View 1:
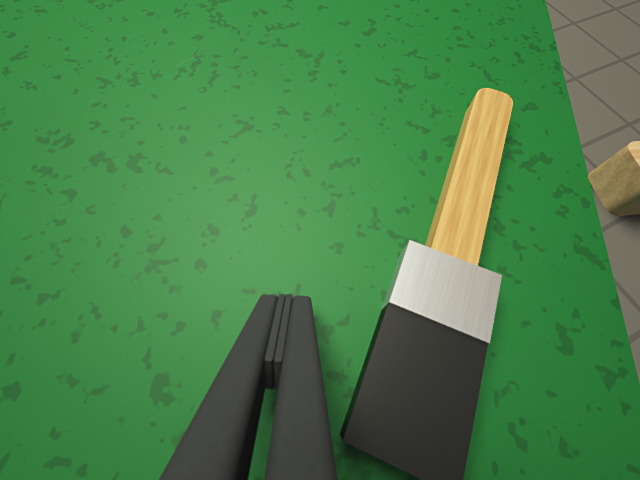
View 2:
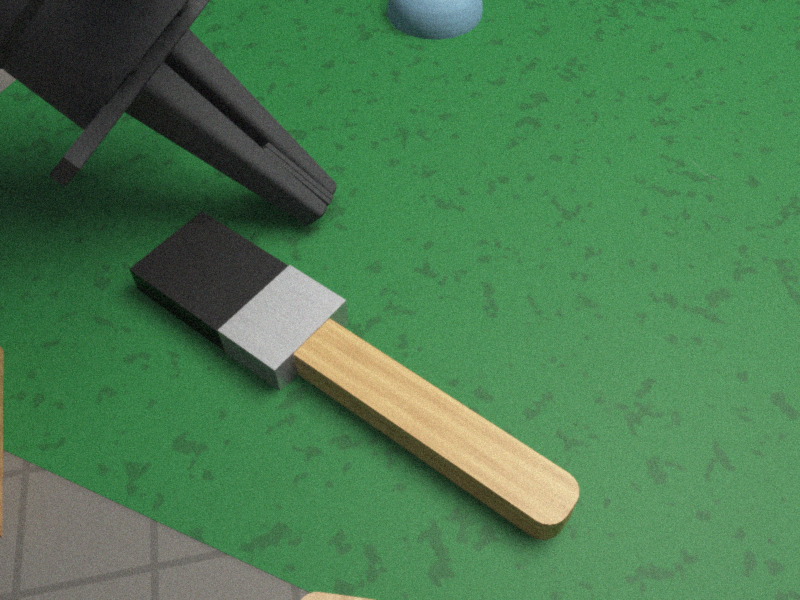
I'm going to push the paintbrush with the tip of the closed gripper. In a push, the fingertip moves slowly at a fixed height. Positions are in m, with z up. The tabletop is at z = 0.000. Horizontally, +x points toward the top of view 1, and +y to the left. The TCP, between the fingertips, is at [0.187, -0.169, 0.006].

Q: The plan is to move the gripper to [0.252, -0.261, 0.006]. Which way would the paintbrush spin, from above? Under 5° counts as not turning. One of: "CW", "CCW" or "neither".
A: CW
